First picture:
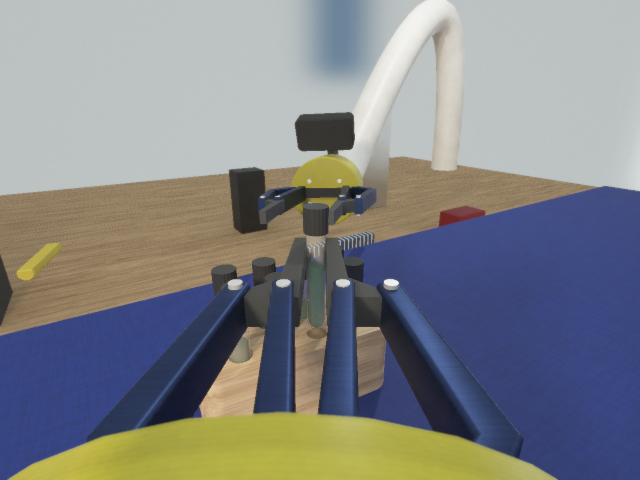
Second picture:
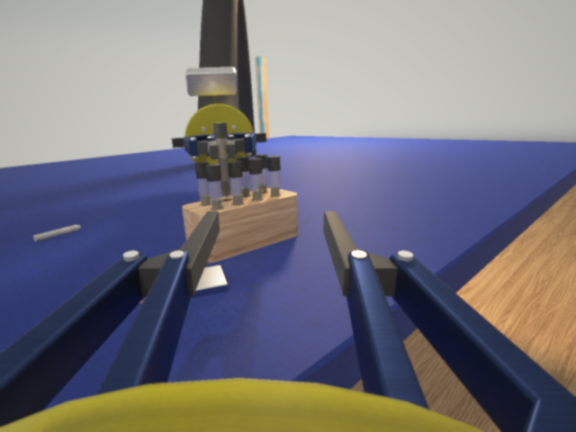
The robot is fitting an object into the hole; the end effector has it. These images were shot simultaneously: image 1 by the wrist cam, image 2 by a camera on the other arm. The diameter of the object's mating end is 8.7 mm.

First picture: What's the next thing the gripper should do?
It's lined up and straight, so push it straight in.
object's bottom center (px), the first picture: (316, 327)
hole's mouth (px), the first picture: (317, 332)
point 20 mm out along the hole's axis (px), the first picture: (316, 294)
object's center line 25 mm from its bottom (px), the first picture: (316, 280)
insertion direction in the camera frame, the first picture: [0.00, 0.94, 0.35]
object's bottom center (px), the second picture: (226, 197)
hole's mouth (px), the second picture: (226, 199)
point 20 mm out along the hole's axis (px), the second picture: (224, 175)
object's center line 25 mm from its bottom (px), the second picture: (223, 166)
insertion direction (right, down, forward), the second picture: [0.05, 0.96, 0.28]
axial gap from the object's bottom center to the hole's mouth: 2.5 mm
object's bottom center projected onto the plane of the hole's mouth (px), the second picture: (226, 199)
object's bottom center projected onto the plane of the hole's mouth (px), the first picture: (316, 332)
